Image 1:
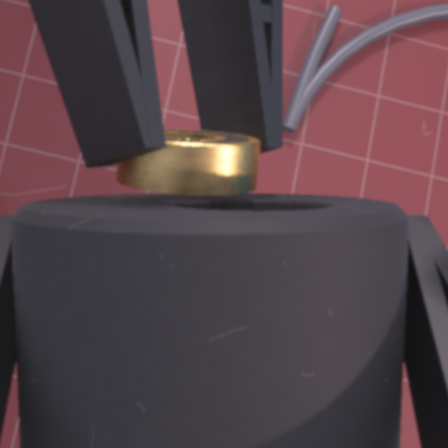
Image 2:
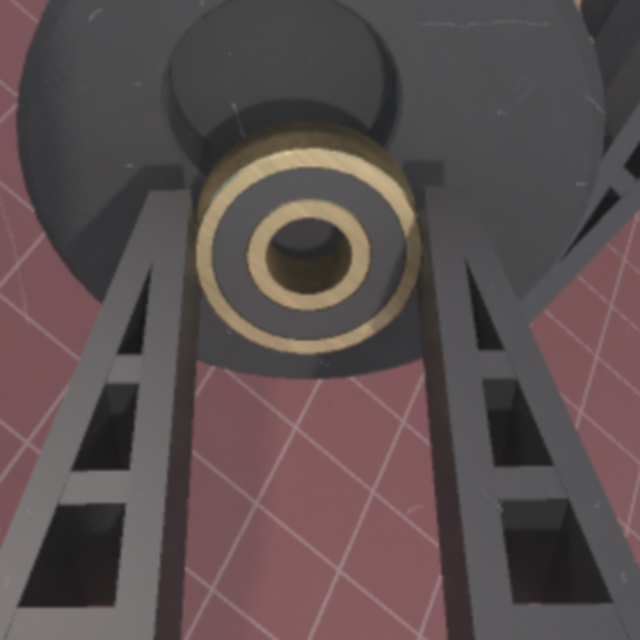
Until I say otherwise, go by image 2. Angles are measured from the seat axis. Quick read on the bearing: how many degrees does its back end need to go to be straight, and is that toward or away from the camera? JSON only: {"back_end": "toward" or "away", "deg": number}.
{"back_end": "away", "deg": 7}

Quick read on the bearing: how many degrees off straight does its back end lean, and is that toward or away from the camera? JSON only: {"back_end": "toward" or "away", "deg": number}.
{"back_end": "toward", "deg": 7}

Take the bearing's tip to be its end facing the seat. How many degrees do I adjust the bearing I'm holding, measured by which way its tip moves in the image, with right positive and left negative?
2°

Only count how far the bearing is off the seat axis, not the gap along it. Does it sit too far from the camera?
Yes.

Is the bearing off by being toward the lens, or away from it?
Away from the lens, 14.5 mm.

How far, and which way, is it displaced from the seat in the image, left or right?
3.0 mm right
